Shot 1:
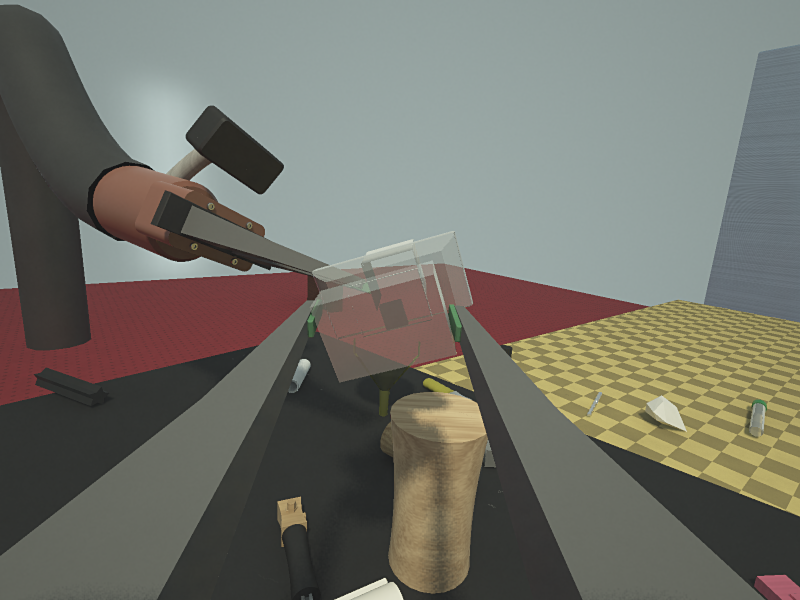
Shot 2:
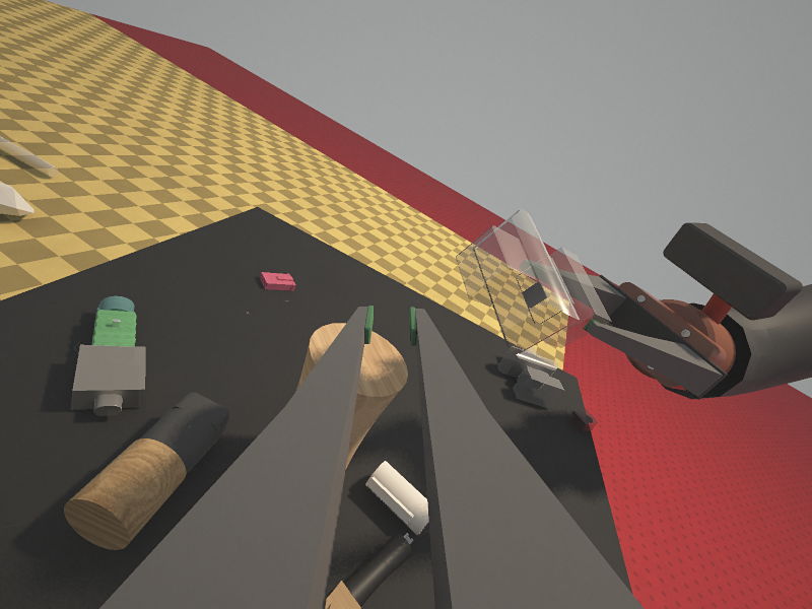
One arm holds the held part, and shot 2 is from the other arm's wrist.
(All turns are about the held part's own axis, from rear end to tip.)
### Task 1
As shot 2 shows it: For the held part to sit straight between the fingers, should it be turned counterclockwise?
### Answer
yes
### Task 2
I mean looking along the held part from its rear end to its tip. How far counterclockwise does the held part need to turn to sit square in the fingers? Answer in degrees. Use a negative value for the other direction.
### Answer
-19
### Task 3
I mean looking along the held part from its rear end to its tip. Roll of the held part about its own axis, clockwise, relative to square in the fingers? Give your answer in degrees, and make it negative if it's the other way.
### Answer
-19
